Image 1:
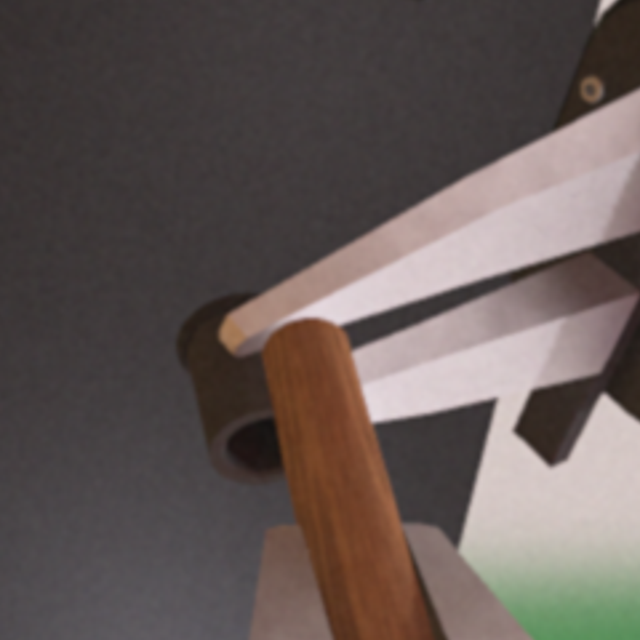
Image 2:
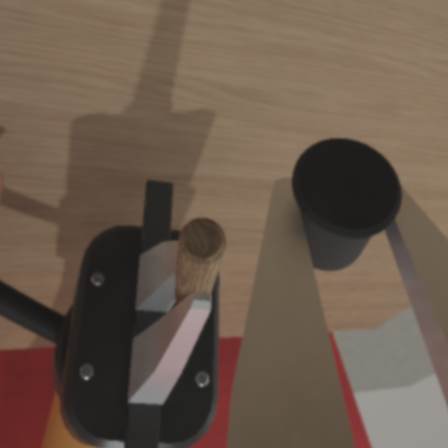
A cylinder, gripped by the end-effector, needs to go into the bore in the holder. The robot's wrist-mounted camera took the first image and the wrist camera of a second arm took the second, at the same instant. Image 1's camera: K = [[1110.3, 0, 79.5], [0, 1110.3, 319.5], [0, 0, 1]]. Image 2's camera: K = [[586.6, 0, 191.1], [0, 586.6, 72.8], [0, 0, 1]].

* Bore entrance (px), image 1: x=267, y=448
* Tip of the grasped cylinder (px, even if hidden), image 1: x=303, y=343
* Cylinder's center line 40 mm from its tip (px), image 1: x=368, y=611
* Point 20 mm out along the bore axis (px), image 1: x=297, y=563
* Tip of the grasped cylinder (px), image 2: x=202, y=239
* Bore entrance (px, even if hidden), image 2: x=324, y=231
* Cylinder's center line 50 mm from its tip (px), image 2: x=193, y=289
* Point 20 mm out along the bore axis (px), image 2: x=309, y=262
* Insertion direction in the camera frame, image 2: [0.00, -0.60, -0.80]
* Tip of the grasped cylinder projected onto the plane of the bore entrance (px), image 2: x=203, y=230
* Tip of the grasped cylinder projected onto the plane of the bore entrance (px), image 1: x=295, y=317
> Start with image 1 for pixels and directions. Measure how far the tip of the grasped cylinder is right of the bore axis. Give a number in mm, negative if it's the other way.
9
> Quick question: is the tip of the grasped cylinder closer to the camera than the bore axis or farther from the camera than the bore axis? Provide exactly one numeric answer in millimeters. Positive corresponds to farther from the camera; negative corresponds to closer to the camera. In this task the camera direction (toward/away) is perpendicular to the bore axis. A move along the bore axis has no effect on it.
-25
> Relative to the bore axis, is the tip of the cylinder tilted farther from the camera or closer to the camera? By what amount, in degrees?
Farther, 4 degrees
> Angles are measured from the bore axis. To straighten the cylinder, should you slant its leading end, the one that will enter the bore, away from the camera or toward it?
toward
